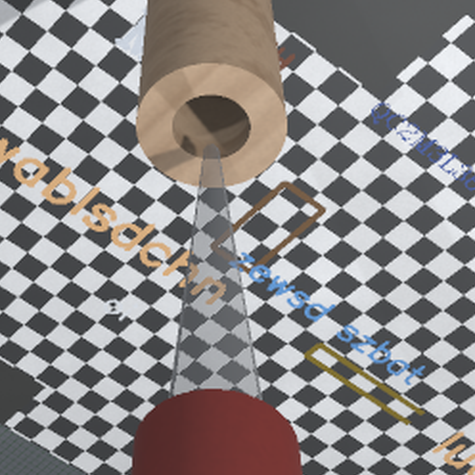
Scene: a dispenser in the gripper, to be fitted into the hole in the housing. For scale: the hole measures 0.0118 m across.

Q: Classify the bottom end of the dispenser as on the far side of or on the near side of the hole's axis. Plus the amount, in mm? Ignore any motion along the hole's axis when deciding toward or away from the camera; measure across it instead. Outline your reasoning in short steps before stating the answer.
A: Tip at (211, 150), hole at (211, 127)
Gap along the axis ≈ 1.7 mm
Pushed straight in, it lands at (211, 143)
Its miss has a component of 15.5 px to the far side
Scale that way ≈ 5.45 px/mm
Offset = 15.5 / 5.45 = 2.8 mm
Answer: 2.8 mm to the far side
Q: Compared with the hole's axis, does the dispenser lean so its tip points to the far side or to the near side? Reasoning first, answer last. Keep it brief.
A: Tip at (211, 150)
50 mm back along its center line: (215, 414)
If it were straight, that would be at (216, 432)
The difference has a component of 17.3 px to the near side
At about 6.57 px/mm, that's 17.3 / 6.57 = 2.6 mm
Its tail end leans asin(2.6 / 50) = 3° that way, so its tip points to the far side
Answer: far side
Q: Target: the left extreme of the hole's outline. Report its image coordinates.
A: (172, 127)
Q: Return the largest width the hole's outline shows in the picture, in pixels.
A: 78
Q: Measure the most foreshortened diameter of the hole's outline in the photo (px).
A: 64
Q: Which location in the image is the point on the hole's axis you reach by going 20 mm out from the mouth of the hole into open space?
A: (212, 215)
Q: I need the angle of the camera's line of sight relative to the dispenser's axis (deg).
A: 33
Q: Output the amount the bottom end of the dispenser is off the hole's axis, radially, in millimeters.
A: 2.9
